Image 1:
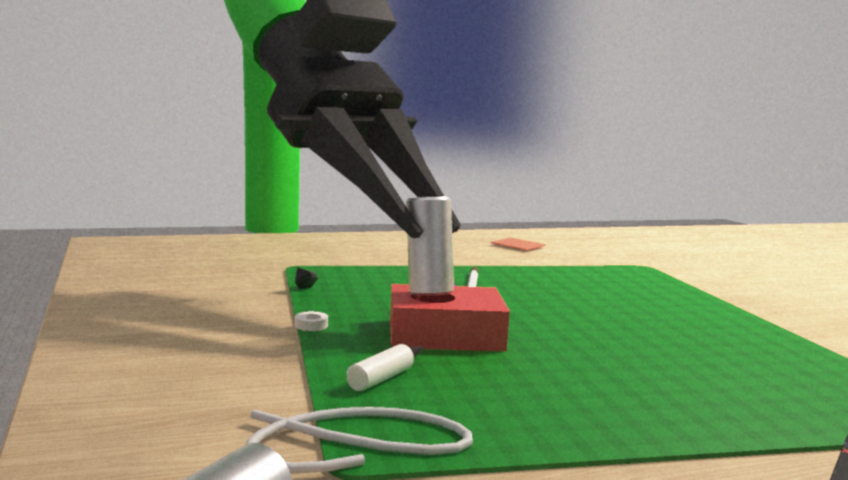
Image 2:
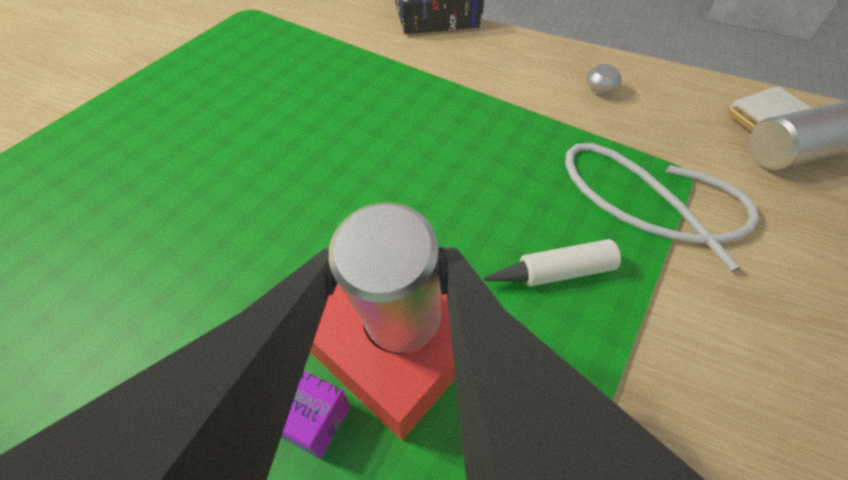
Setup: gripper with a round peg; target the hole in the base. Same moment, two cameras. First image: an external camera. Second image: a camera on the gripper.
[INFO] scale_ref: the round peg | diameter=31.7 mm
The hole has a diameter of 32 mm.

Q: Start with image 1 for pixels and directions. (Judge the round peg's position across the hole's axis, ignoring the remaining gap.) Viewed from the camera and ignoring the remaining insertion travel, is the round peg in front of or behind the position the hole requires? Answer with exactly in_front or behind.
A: in_front

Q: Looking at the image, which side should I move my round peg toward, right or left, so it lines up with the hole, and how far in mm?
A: Right, 1.0 mm

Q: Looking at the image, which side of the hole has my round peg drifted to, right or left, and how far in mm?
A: Left, 1.0 mm

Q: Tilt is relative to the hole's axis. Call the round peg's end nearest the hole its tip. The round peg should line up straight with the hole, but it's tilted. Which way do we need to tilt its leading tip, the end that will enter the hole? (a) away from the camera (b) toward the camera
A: a

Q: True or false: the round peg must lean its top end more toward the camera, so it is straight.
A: True

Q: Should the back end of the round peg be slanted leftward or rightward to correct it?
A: It should be slanted rightward.

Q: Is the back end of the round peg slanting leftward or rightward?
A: It slants leftward.

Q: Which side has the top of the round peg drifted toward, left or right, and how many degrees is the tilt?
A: Left, 5°
